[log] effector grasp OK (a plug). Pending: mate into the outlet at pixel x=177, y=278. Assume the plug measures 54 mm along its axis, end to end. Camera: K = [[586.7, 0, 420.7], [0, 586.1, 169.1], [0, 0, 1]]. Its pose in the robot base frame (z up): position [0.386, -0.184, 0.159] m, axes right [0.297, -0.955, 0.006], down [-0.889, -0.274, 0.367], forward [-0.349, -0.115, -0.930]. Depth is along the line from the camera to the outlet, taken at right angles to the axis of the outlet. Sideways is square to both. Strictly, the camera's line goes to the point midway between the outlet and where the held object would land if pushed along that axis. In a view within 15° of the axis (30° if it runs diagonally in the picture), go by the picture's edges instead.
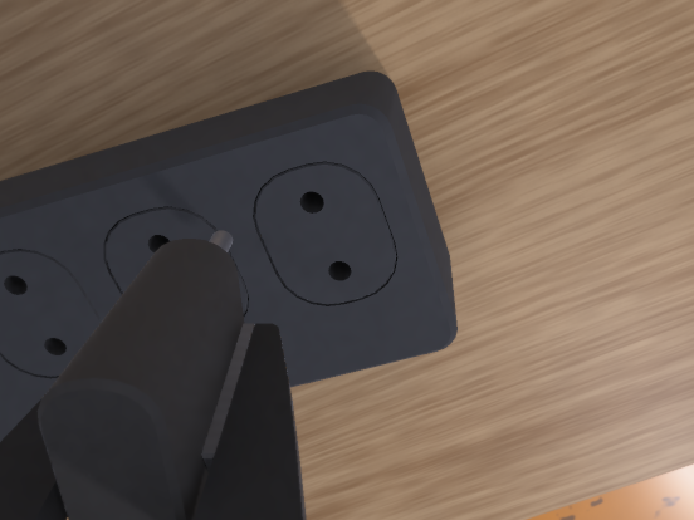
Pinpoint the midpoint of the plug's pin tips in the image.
(228, 277)

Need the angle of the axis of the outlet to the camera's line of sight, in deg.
38°

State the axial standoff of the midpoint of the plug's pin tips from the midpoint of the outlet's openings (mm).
13 mm

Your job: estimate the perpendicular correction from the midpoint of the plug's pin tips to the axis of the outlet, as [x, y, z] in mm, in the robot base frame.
[-13.1, 14.0, 0.0]

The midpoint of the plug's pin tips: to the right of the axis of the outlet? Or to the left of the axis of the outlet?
Right

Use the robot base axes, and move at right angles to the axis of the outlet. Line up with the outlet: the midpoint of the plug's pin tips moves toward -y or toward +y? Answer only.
+y

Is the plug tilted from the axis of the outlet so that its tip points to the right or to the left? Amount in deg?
Left, 1°

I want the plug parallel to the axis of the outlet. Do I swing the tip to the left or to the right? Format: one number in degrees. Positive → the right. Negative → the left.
1

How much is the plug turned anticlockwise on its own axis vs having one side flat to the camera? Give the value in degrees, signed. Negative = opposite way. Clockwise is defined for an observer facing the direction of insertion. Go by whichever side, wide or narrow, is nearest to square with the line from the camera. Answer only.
29

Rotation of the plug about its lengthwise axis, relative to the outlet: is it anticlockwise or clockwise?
Clockwise

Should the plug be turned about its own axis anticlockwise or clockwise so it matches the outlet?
Anticlockwise

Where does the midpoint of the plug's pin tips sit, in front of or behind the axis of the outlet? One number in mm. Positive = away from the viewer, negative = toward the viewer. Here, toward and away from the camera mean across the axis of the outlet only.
-17

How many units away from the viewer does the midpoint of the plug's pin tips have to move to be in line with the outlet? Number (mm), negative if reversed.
17

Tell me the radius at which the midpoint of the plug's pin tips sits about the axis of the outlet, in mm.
19 mm
